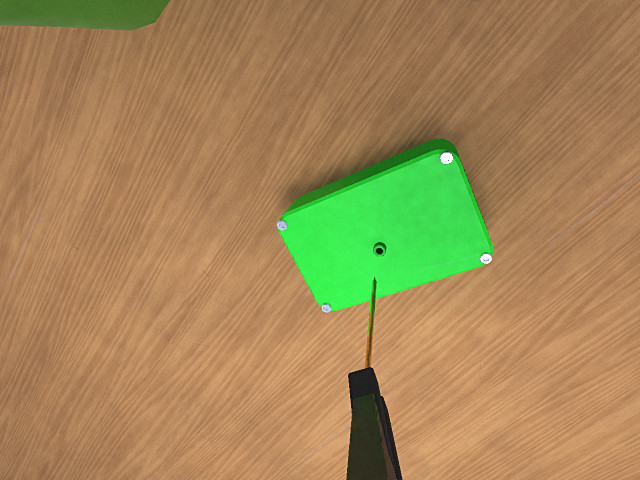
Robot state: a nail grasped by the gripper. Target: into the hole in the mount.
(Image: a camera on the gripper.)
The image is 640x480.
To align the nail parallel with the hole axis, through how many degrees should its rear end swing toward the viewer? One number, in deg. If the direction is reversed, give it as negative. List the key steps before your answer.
Leading end at [374, 277]
50 mm back along its center line: [368, 359]
If it were straight, that would be at [360, 339]
The difference has a component of 18.3 px away from the viewer
At about 2.08 px/mm, that's 18.3 / 2.08 = 8.8 mm
Its rear end leans asin(8.8 / 50) = 10° that way, so its leading end points toward the viewer
Final answer: 10
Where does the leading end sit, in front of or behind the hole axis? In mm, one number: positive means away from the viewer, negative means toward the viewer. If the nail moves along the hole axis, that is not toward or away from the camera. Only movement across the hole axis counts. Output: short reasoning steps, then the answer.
Leading end at [374, 277], hole at [379, 251]
Gap along the axis ≈ 31.7 mm
Pushed straight in, it lands at [380, 250]
Its miss has a component of 1.4 px toward the viewer
Scale that way ≈ 1.63 px/mm
Offset = 1.4 / 1.63 = 0.9 mm
Final answer: -0.9
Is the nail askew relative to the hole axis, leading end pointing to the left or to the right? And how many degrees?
5° left
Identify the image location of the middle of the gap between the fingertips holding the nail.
[368, 392]
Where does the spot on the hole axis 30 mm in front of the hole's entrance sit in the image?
[373, 277]
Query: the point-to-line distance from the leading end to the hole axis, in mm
1.0
